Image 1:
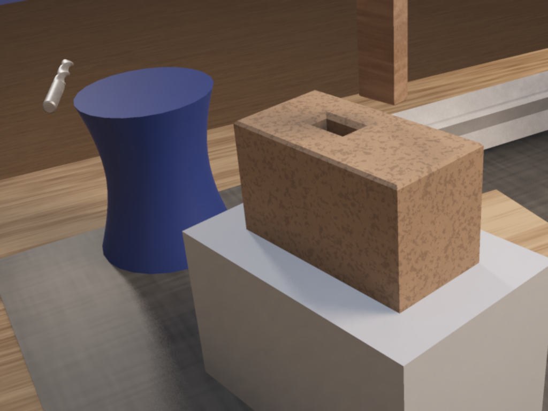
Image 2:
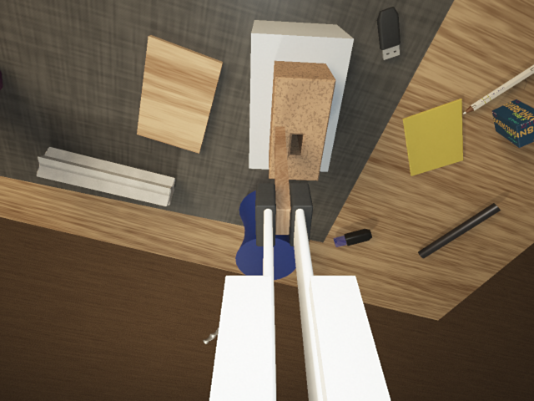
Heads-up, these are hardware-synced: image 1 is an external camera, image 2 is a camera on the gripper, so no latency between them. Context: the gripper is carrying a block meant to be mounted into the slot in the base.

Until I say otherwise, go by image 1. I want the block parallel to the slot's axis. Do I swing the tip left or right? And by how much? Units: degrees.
0.7° right

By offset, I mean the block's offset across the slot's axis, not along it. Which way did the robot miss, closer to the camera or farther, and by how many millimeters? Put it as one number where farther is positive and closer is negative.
+2 mm

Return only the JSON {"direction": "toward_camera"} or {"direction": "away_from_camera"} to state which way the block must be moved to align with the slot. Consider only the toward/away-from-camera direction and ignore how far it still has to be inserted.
{"direction": "toward_camera"}
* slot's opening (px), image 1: (334, 123)
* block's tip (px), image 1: (382, 98)
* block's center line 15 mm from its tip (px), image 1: (382, 52)
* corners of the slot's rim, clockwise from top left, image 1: (308, 121), (326, 114), (360, 125), (342, 133)
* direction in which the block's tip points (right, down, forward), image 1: [0.08, 0.88, 0.47]
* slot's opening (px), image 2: (296, 146)
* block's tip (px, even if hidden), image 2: (279, 136)
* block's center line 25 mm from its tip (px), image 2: (280, 155)
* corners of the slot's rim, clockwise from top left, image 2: (292, 135), (303, 135), (300, 156), (289, 156)
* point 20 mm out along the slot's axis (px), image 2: (298, 160)
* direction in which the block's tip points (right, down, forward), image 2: [0.02, -0.60, 0.80]
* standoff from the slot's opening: 7 mm
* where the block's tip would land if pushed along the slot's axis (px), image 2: (279, 132)
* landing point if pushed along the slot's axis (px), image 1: (383, 118)

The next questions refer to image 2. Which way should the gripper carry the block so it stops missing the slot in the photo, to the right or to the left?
It should carry it to the right.

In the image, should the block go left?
No
